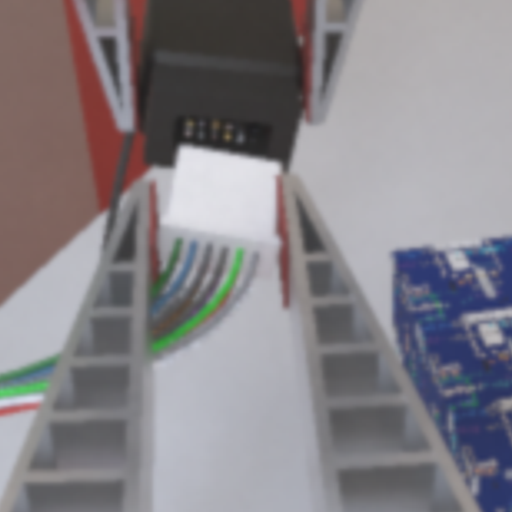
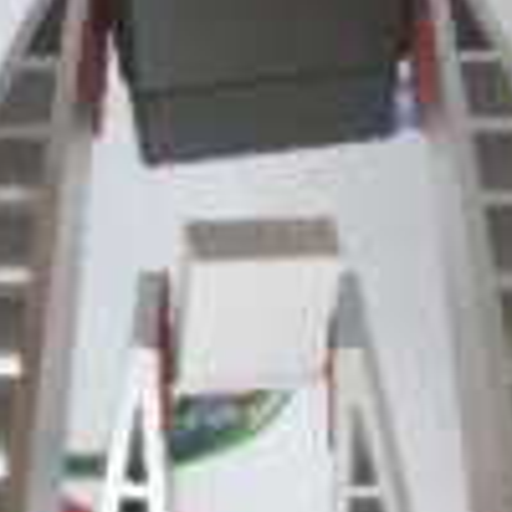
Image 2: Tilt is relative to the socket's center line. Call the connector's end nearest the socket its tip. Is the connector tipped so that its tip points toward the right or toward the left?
Its tip points toward the right.
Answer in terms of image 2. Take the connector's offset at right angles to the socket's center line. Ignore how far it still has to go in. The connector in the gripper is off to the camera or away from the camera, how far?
To the camera, 4.5 mm.
